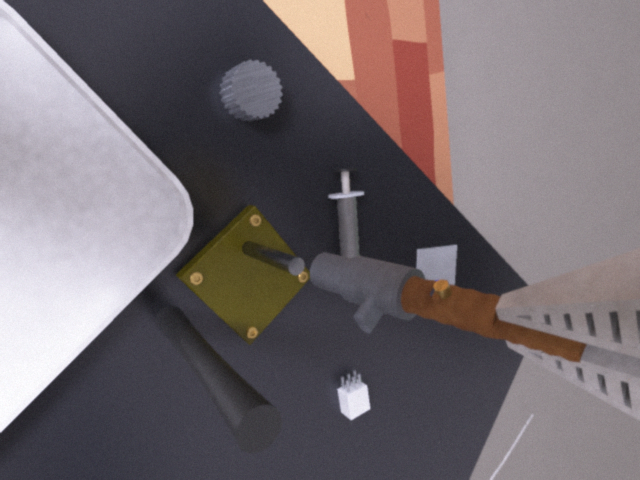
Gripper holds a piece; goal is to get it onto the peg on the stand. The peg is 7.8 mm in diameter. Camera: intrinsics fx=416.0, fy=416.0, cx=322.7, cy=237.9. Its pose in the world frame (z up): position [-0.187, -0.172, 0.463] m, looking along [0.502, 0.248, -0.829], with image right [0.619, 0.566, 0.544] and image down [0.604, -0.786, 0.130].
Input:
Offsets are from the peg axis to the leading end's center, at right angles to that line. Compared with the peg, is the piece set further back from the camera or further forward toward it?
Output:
Further back

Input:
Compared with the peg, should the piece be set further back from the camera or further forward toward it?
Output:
Further forward

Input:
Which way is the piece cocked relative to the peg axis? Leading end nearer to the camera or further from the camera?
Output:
Nearer

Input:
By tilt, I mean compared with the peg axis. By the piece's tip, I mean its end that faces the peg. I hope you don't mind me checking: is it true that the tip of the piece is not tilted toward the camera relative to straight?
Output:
No

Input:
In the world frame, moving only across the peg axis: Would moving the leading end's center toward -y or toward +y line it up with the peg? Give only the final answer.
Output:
-y

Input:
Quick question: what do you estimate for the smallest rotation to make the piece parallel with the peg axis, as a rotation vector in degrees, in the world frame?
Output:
[7, -10, 0]

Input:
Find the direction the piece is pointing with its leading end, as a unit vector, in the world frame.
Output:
[-0.17, -0.12, -0.98]

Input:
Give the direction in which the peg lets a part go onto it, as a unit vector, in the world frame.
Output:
[0.00, 0.00, -1.00]

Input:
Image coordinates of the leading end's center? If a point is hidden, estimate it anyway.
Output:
(322, 269)

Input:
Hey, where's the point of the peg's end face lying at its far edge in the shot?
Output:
(303, 268)

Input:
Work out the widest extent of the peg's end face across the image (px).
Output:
18

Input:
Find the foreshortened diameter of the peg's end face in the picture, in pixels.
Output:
15

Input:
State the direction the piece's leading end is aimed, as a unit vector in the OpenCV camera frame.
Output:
[-0.70, -0.14, 0.70]

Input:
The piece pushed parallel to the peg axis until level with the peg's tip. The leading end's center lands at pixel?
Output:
(301, 262)

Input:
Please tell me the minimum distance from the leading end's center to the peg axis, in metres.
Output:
0.0027
